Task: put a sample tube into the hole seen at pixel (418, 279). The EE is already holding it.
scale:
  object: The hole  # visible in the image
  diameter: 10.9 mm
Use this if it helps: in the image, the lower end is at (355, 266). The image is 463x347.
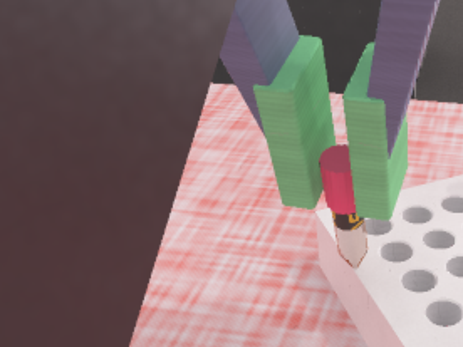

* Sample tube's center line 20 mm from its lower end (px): (349, 222)
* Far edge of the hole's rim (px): (418, 268)
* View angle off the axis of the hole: 49°

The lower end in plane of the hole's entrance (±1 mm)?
Yes
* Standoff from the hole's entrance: 0.4 mm
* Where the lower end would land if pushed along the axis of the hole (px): (355, 266)

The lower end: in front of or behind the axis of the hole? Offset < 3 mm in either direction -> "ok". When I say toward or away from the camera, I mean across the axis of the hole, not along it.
Behind

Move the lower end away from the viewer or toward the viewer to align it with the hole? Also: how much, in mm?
6.0 mm toward

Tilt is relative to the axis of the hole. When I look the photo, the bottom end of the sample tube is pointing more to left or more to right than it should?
right

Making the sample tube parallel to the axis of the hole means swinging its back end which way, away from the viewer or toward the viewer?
Away

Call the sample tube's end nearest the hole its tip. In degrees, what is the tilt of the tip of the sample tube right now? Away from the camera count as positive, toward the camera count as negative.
+11°
